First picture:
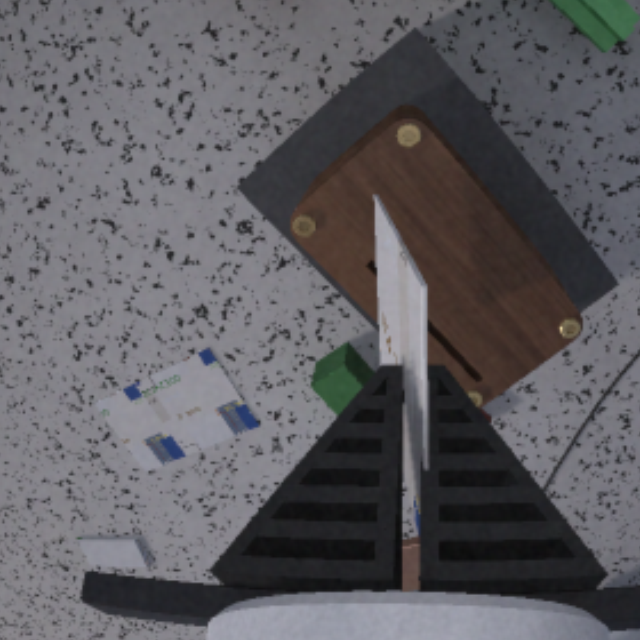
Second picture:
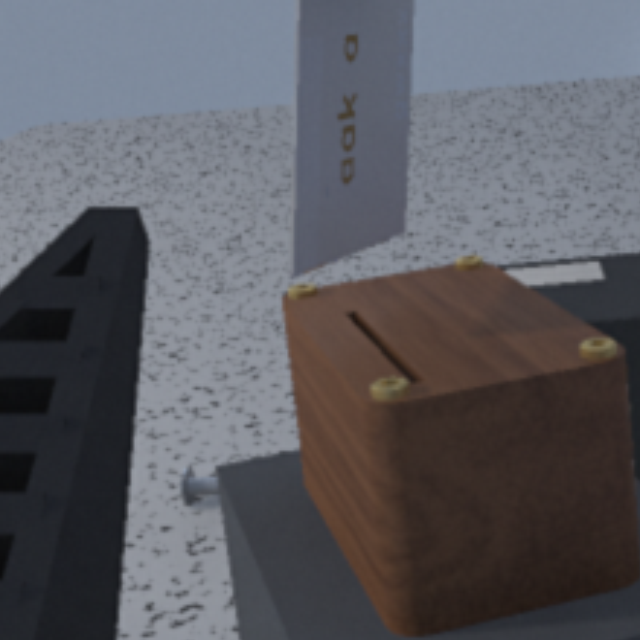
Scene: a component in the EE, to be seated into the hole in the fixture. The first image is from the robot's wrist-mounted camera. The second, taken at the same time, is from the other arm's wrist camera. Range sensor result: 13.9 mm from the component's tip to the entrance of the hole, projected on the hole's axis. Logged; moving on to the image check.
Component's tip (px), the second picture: (351, 254)
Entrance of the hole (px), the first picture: (427, 324)
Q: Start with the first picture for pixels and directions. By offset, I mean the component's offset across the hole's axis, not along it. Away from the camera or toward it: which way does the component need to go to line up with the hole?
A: away
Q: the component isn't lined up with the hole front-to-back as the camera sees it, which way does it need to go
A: back, away from the camera
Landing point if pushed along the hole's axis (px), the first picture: (380, 270)
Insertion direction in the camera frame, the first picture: [-0.05, -0.48, 0.88]
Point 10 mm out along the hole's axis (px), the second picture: (376, 296)
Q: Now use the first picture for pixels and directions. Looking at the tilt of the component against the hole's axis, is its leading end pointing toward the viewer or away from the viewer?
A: Away
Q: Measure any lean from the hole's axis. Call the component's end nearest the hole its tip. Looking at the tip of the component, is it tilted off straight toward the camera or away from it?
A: Away
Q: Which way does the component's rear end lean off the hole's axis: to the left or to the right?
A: Right
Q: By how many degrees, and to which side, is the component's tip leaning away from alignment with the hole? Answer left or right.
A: 7 degrees, left
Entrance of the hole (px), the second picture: (381, 344)
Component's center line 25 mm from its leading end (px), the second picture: (355, 140)
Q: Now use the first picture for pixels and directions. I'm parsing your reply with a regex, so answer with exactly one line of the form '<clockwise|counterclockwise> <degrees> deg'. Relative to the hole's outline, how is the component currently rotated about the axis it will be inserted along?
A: clockwise 40 deg
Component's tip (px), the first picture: (378, 286)
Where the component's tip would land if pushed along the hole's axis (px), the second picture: (358, 315)
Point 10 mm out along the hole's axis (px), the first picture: (428, 338)
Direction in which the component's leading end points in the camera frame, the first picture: [-0.17, -0.41, 0.89]
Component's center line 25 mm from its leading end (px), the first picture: (387, 316)
